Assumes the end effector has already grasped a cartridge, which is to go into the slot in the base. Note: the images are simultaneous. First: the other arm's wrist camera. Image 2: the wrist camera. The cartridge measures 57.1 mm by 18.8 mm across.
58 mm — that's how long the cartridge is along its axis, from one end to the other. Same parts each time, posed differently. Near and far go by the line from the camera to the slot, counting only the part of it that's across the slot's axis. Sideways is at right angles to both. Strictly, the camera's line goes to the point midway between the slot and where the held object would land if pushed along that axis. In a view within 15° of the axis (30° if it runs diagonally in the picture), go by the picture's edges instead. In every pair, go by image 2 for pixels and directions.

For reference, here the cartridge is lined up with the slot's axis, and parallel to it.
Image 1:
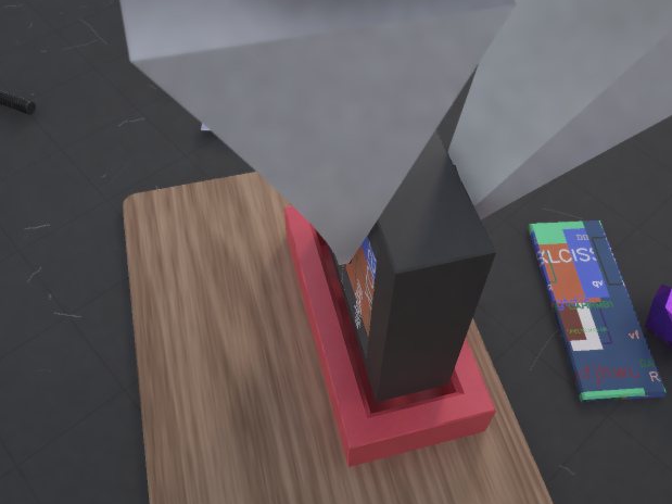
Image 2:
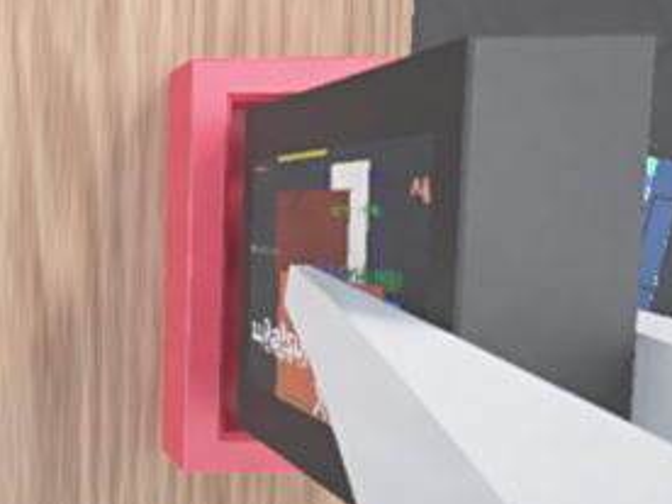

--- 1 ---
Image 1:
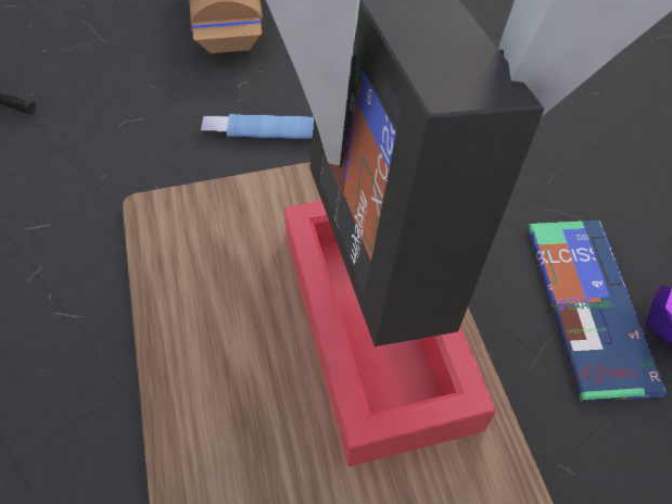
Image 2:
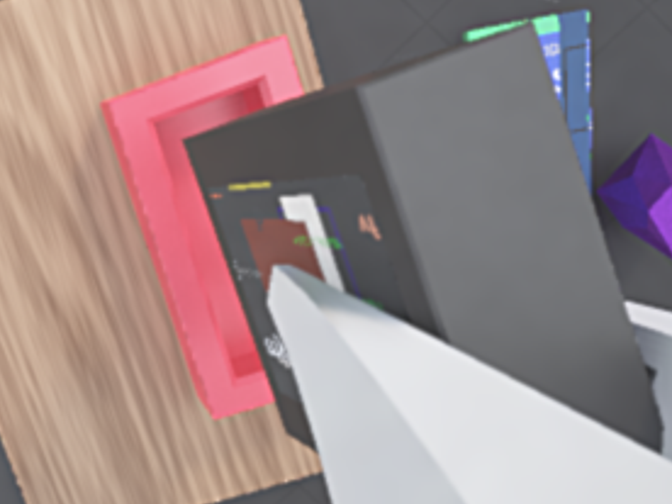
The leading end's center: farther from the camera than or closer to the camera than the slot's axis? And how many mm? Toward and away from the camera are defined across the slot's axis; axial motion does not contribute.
1.6 mm closer
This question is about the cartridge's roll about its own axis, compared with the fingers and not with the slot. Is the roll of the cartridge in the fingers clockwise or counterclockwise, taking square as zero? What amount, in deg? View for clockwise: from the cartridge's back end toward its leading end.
21° counterclockwise
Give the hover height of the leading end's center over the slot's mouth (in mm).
26.5

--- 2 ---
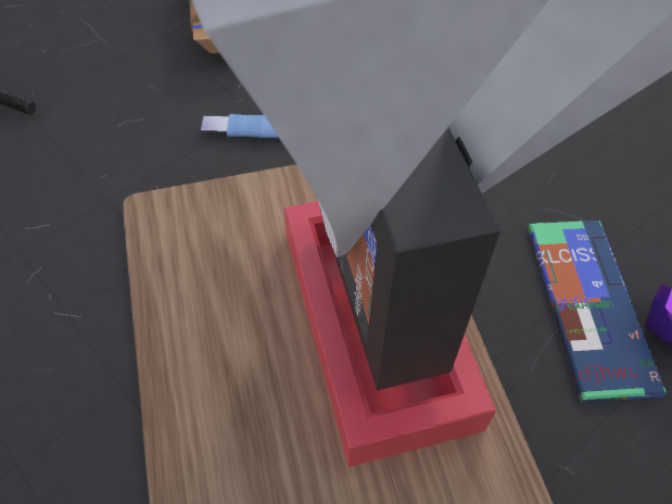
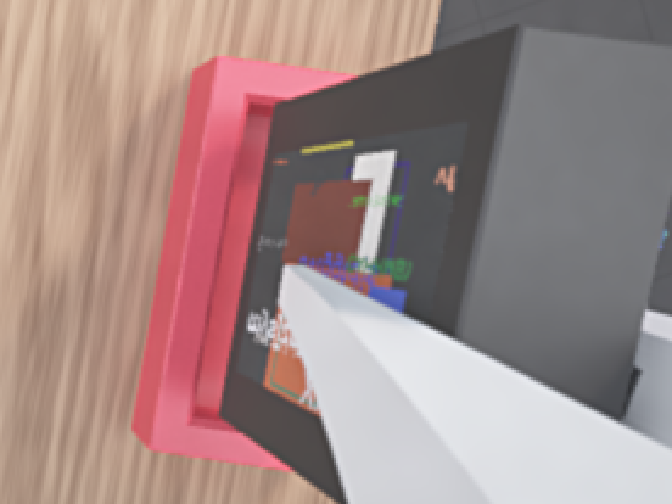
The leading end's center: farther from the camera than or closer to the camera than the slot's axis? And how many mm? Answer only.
0.0 mm
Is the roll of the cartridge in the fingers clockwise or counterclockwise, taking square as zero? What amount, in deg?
9° clockwise
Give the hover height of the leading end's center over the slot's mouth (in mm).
5.5

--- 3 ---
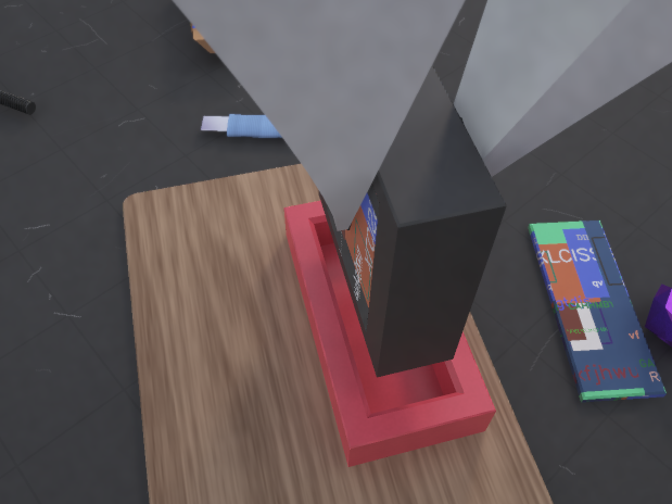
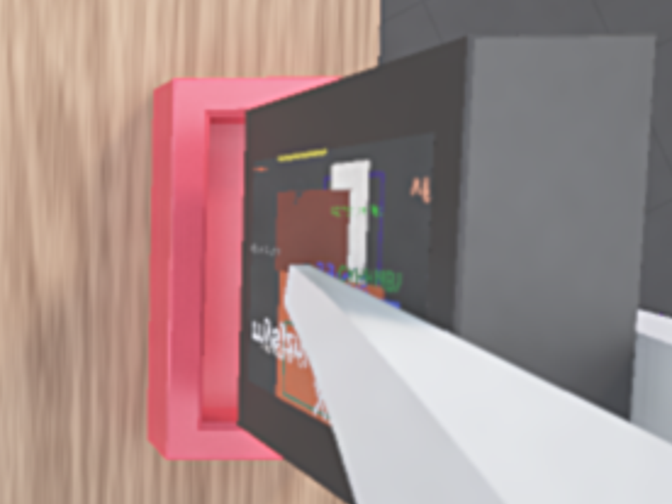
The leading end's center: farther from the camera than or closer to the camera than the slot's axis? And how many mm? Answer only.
0.4 mm closer
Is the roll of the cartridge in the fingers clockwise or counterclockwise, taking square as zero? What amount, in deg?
0°
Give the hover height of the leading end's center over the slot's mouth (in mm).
11.5

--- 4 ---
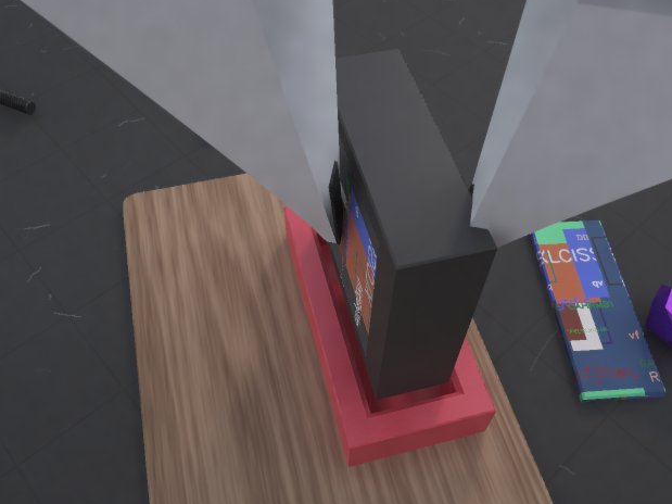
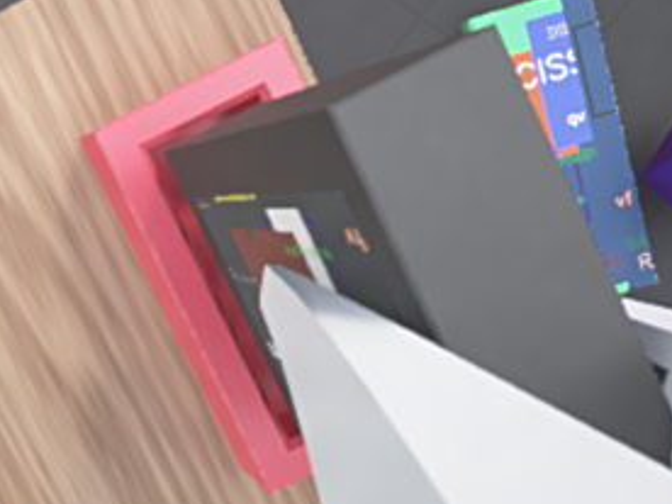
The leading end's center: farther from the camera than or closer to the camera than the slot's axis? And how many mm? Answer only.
0.2 mm closer
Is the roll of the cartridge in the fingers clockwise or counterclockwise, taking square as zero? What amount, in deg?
27° counterclockwise
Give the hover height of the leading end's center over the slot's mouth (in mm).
1.2

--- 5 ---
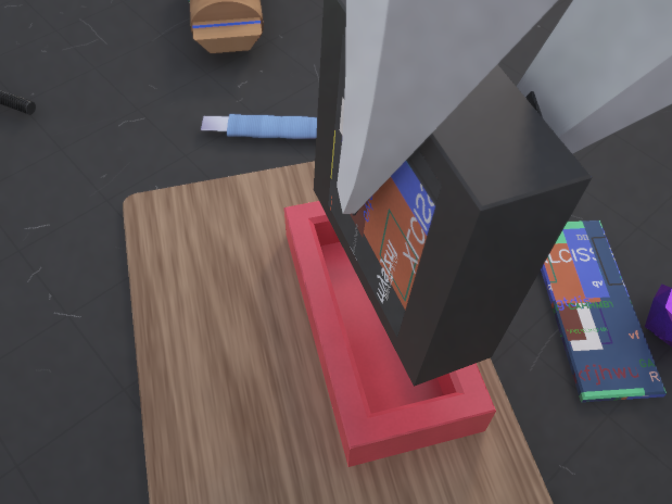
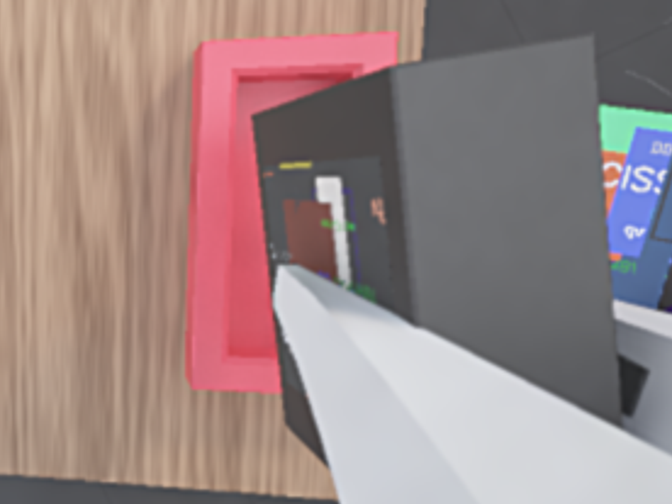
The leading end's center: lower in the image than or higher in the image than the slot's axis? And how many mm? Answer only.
7.2 mm lower
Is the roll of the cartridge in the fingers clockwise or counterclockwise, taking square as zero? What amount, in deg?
8° counterclockwise
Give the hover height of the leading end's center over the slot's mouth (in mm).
25.1
